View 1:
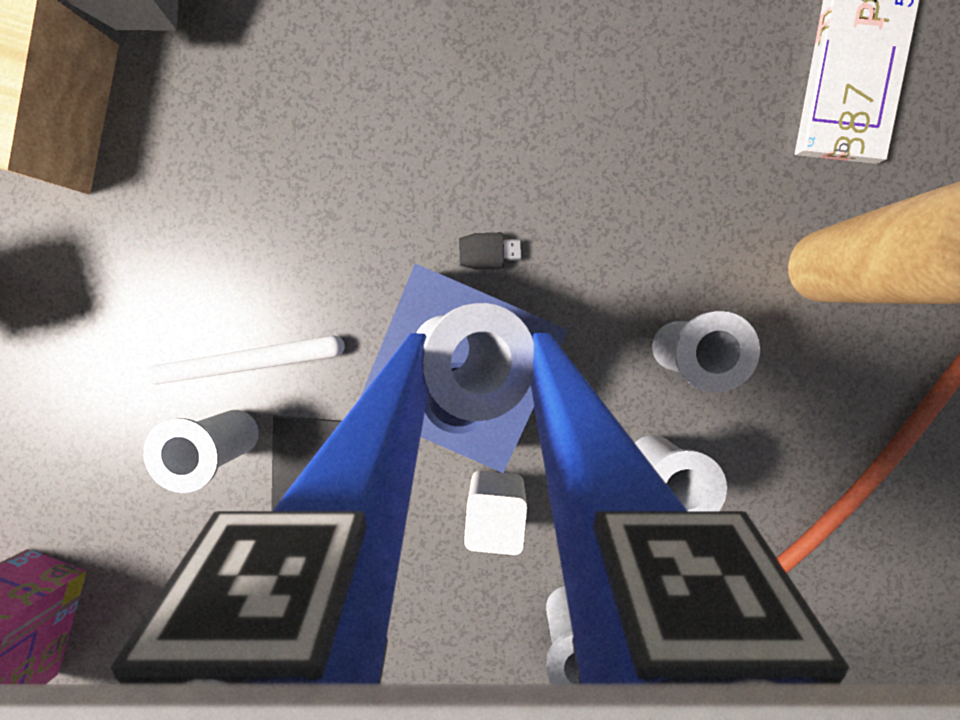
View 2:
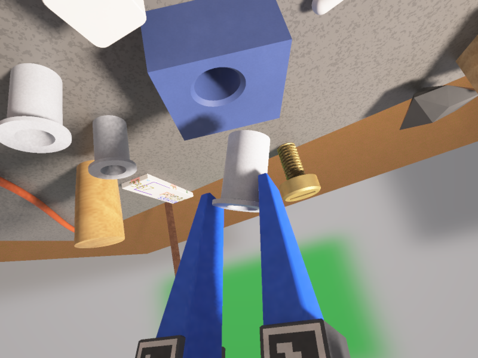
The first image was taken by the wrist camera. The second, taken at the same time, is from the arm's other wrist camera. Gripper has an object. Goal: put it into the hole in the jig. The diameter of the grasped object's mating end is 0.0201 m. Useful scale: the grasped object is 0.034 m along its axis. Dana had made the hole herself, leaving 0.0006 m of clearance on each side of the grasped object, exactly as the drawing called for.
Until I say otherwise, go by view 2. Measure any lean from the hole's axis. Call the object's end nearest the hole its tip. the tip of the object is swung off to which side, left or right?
right
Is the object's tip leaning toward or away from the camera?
It's leaning toward the camera.
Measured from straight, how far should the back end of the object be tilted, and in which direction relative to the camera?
5.1°, toward the camera
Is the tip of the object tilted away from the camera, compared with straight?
No
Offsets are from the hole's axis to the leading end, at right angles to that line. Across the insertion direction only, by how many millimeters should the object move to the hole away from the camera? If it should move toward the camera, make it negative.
-17 mm
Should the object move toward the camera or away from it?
toward
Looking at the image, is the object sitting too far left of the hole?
No
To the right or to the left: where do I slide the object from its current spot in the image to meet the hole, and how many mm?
To the left, 8 mm
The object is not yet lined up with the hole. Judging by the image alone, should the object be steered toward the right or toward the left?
Toward the left
